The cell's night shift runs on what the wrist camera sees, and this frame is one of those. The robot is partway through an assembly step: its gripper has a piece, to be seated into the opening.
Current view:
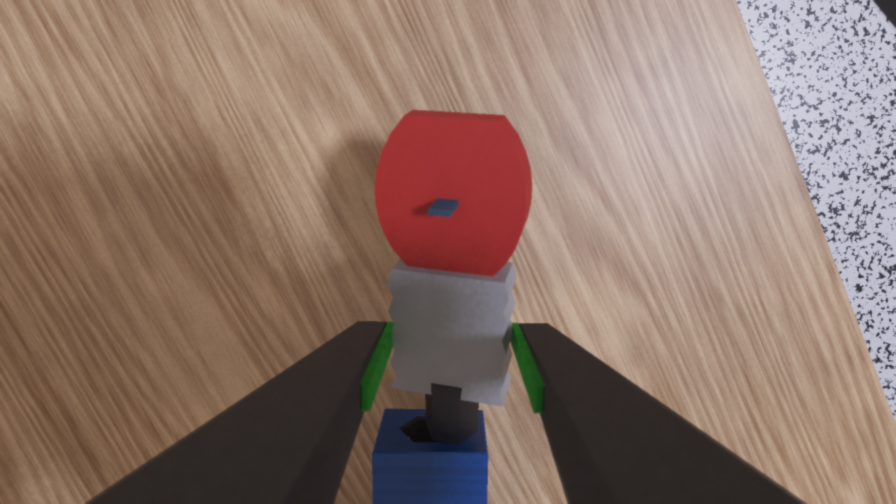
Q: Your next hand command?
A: Tilt the piece's rear end 15° further from the camera, pivoting on its tip. Roll it 14° anticlockwise, as seen from its rear end. Shift the piece 4.8 mm to the left and 2.9 mm further from the camera. Then push it straight in.
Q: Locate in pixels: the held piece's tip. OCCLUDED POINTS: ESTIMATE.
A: [451, 427]
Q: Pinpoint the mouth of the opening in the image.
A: [432, 428]
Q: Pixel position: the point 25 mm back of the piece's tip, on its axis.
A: [452, 340]
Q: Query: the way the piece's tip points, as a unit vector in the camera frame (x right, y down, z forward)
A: [-0.01, 0.91, 0.41]
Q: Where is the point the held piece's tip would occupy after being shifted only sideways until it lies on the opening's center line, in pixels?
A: [432, 422]
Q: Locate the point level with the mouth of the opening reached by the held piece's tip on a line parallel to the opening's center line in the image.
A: [451, 434]
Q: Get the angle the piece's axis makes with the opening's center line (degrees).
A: 15
